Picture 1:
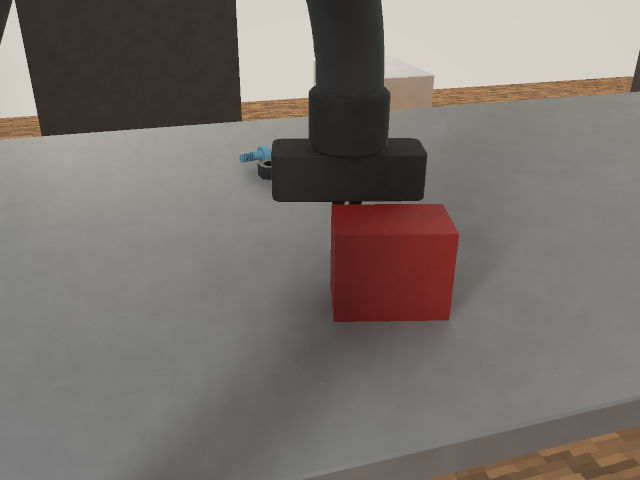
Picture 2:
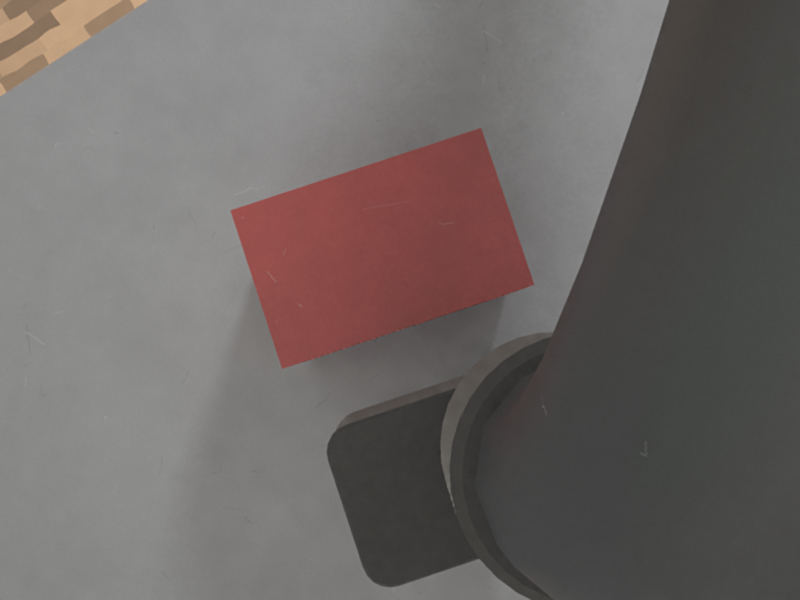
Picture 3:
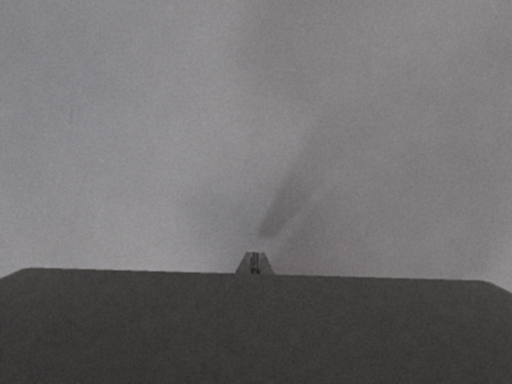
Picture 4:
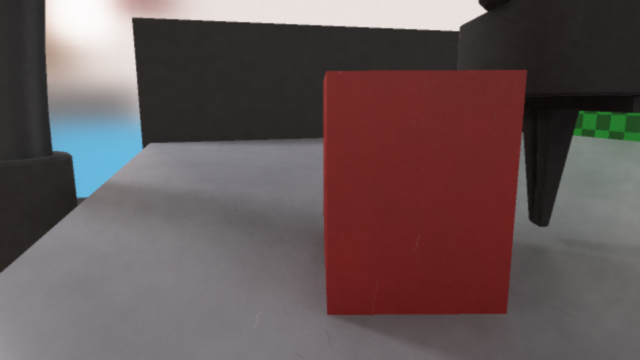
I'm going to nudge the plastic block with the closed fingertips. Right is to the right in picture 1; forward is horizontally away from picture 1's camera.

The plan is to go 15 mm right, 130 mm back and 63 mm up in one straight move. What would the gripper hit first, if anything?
The plastic block
